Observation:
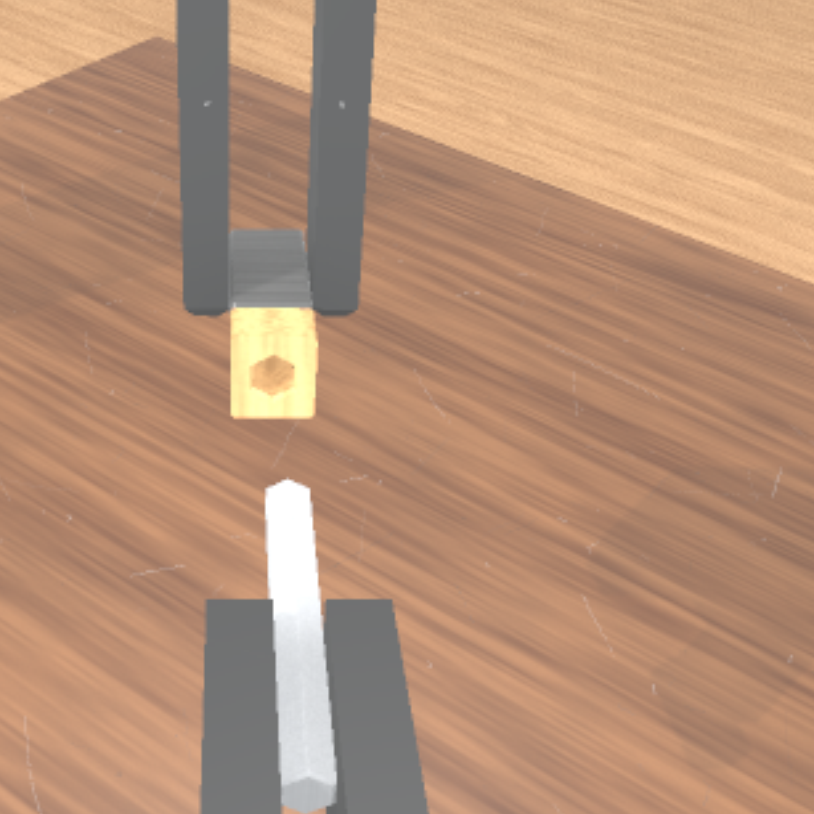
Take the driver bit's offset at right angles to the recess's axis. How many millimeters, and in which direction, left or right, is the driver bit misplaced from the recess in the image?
0.7 mm, right
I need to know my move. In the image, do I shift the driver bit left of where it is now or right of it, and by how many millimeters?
Left of it, 0.7 mm
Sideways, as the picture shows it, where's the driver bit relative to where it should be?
Too far right
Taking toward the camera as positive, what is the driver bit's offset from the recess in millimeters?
-1.7 mm
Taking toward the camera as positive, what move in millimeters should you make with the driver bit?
1.7 mm
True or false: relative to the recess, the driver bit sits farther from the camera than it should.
True
